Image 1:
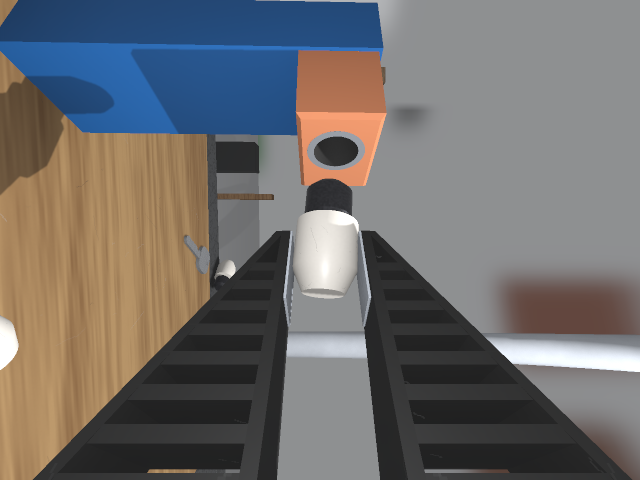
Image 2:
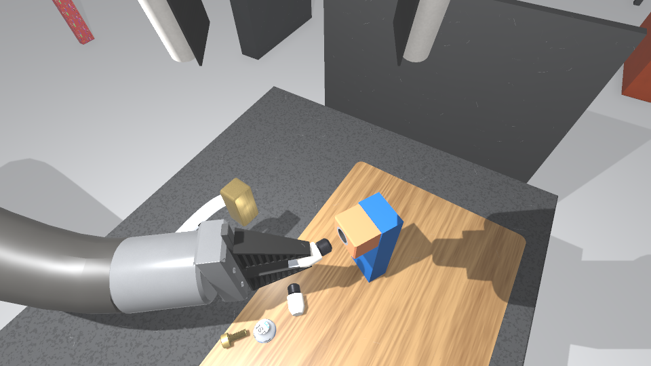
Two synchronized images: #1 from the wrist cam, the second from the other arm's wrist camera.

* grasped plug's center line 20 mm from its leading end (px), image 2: (312, 253)
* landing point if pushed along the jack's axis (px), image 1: (329, 152)
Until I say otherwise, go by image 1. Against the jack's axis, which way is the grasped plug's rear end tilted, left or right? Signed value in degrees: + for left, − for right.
4
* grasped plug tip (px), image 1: (329, 187)
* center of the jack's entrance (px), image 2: (342, 235)
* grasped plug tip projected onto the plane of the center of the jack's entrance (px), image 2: (342, 237)
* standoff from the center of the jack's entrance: 15.1 mm
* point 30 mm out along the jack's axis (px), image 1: (338, 227)
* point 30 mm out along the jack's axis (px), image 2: (316, 249)
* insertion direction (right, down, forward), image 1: [0.00, -0.92, 0.39]
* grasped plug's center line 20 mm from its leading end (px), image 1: (326, 241)
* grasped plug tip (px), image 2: (329, 243)
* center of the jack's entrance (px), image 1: (335, 152)
